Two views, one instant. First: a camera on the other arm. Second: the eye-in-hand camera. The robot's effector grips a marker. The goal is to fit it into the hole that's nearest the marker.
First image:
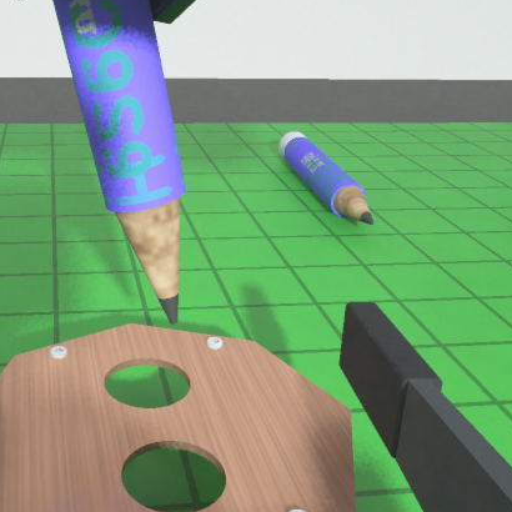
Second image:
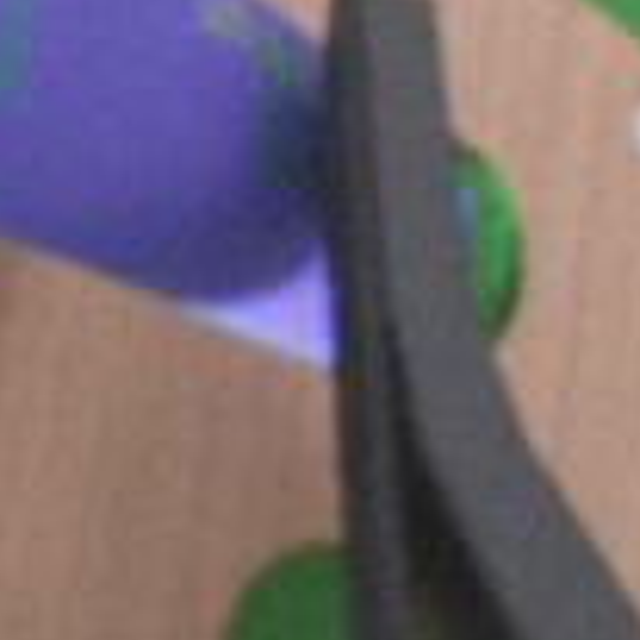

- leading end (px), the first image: (174, 322)
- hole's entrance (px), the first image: (147, 381)
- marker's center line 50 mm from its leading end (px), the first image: (123, 98)
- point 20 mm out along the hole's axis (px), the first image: (150, 310)
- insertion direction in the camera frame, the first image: [-0.03, 0.85, 0.53]
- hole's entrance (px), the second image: (406, 248)
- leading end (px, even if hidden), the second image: (458, 287)
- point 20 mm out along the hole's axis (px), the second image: (394, 250)
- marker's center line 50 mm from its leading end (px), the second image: (266, 176)
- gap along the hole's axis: 17.2 mm
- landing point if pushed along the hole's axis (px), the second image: (464, 282)
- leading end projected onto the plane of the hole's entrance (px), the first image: (170, 383)

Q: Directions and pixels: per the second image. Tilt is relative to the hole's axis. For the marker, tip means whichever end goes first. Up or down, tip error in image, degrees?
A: Down 8°

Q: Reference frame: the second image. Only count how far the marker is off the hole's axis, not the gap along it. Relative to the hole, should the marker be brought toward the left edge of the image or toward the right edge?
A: It should be brought toward the left edge.

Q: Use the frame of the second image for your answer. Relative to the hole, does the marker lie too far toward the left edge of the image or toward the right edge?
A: It lies too far toward the right edge.

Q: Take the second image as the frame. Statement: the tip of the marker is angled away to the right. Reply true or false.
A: true

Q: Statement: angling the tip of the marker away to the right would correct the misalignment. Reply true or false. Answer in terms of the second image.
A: false

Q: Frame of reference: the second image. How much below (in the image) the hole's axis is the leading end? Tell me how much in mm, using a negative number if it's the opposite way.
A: 2.6

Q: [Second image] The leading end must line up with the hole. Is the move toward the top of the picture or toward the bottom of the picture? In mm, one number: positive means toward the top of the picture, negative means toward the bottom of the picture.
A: 2.6
